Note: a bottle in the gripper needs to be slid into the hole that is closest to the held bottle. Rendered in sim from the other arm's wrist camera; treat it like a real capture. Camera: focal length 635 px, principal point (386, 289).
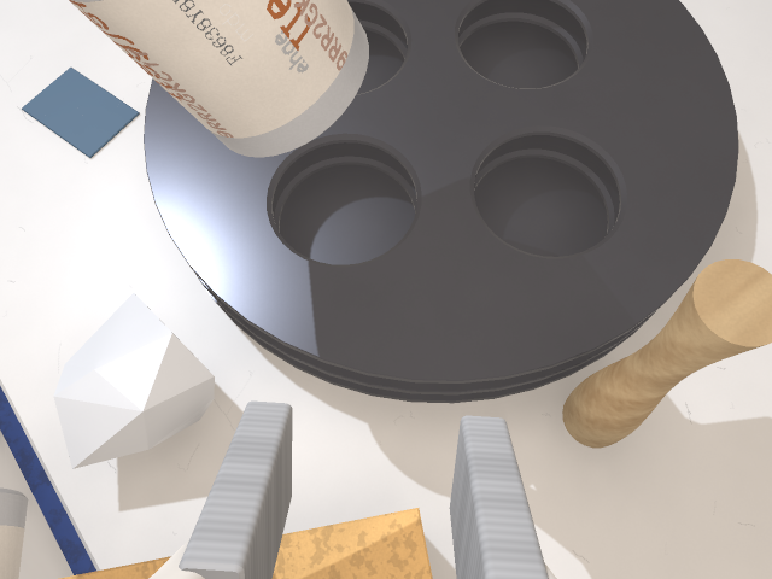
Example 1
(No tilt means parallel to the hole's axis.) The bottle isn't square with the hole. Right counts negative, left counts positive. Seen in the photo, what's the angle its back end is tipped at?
21.8°
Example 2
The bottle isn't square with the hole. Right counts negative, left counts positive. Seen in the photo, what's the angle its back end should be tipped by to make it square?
-21.8°
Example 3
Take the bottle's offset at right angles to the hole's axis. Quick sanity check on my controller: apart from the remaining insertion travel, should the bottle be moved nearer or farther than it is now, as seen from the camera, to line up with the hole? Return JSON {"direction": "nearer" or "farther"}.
{"direction": "nearer"}
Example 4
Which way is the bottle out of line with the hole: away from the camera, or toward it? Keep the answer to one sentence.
It is out of line away from the camera.
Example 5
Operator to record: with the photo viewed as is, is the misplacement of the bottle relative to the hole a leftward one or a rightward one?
Leftward
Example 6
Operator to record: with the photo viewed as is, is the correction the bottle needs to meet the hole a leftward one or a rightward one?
Rightward
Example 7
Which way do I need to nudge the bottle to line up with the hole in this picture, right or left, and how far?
Right, 12.4 mm
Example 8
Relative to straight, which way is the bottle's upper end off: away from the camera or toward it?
Its upper end is off away from the camera.
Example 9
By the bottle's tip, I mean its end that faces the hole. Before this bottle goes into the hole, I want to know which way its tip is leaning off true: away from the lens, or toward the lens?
Toward the lens
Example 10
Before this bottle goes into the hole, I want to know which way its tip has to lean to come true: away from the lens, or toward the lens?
Away from the lens
